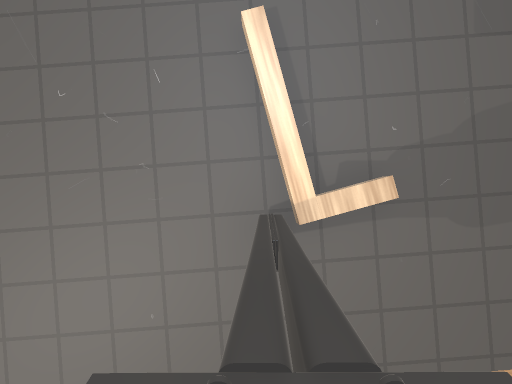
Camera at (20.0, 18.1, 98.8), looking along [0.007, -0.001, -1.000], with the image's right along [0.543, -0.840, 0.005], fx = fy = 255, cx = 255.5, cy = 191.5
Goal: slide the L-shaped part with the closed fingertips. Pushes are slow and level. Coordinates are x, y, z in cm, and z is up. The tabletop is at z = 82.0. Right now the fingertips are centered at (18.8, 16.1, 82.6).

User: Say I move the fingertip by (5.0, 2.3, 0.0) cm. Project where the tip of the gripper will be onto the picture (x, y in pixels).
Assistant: (283, 141)

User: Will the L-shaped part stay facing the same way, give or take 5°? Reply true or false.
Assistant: true

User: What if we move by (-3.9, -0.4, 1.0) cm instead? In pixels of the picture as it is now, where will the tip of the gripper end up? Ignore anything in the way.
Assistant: (242, 287)

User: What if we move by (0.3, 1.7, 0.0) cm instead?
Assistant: (251, 208)

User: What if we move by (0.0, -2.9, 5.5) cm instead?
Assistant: (336, 282)

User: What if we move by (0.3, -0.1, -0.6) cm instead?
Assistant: (274, 221)
